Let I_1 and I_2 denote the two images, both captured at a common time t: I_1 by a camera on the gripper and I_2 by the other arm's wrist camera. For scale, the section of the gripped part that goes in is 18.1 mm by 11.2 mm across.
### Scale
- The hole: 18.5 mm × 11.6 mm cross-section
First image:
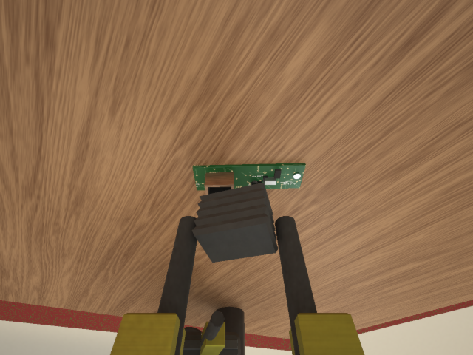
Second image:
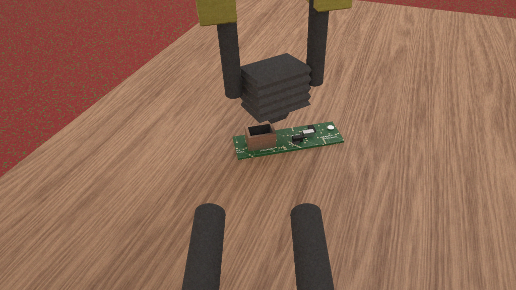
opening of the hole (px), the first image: x=219, y=192
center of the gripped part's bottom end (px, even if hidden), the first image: x=237, y=193
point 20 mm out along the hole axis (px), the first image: x=218, y=212
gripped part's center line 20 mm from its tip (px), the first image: x=237, y=212
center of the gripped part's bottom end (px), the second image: x=275, y=118
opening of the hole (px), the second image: x=260, y=129
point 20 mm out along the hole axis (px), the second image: x=260, y=109
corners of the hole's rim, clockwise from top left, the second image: x=247, y=127, x=269, y=123, x=273, y=132, x=250, y=136
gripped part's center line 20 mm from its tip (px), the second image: x=274, y=97
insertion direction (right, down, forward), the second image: [0.01, 0.74, 0.67]
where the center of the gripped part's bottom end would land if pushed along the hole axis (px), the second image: x=275, y=124
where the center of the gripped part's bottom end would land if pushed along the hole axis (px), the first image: x=237, y=187
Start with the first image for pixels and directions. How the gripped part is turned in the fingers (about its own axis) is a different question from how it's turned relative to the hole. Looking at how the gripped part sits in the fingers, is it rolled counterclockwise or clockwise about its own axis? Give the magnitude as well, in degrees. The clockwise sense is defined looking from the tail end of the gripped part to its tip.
counterclockwise, 17°
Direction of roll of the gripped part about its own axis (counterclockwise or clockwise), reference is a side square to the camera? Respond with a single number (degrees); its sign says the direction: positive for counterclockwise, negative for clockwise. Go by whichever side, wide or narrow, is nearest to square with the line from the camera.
17
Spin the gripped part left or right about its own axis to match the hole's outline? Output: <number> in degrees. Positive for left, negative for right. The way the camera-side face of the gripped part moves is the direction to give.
-16
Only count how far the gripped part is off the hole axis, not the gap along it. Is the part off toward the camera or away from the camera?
toward the camera
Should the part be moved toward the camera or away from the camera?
away from the camera
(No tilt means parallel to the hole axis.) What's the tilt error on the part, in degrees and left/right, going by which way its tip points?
2° right
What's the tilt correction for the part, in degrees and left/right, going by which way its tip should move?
2° left
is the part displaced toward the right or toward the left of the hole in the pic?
toward the right
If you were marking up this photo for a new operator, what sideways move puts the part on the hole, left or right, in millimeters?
Left, 13.9 mm
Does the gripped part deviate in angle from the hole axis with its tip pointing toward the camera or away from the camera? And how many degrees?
away, 5°
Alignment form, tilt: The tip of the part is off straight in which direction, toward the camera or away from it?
The tip is off straight by 5° away from the camera.
